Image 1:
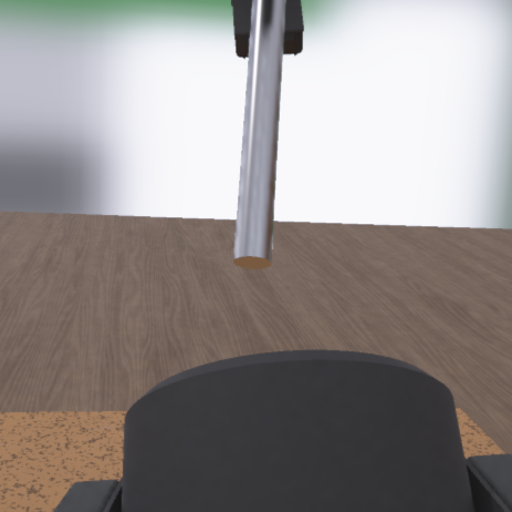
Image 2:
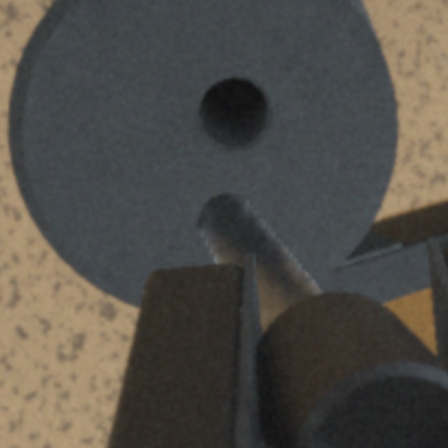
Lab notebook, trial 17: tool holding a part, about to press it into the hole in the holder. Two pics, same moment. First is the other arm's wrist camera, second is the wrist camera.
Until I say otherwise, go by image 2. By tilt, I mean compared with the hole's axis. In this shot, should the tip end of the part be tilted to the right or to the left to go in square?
It should be tilted to the right.

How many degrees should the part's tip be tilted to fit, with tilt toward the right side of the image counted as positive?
8.7°

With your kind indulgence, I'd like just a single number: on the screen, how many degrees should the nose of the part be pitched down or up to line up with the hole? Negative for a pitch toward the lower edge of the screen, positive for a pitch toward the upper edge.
+7.7°

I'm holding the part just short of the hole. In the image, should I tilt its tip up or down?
Up

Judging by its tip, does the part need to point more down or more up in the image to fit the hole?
up

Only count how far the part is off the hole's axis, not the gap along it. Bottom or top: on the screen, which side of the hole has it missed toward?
bottom
